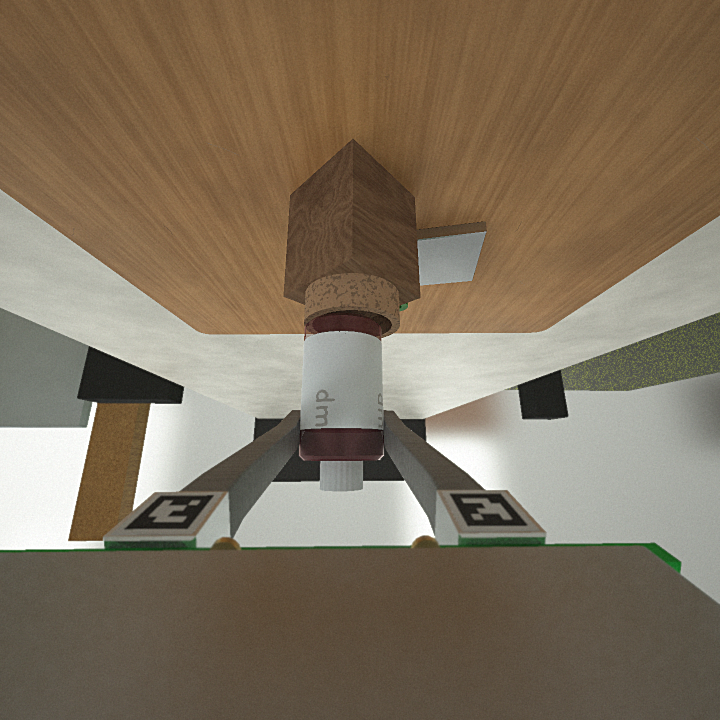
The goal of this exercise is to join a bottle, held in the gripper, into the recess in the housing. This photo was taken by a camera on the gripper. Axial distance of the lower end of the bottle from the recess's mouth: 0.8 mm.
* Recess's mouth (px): (352, 326)
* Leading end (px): (343, 326)
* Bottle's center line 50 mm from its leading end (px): (342, 429)
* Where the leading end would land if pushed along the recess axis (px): (343, 325)

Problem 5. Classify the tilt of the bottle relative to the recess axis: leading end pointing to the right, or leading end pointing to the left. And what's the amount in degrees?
0.0 deg

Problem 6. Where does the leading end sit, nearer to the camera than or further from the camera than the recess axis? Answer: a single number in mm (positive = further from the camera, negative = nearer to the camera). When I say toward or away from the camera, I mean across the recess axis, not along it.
-2
